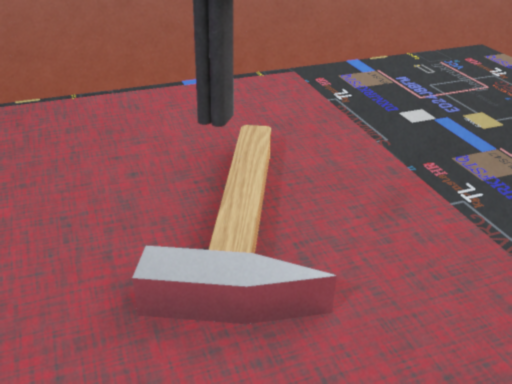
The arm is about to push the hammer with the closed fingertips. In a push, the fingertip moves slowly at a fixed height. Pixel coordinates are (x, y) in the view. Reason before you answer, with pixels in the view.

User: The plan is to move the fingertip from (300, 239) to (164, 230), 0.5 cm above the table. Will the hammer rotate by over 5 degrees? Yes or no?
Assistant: Center of mass: (221, 274)
Looking along the push, its line passes 5.3 cm right of the center of mass.
Pushing on the right turns it counterclockwise.
Answer: Yes
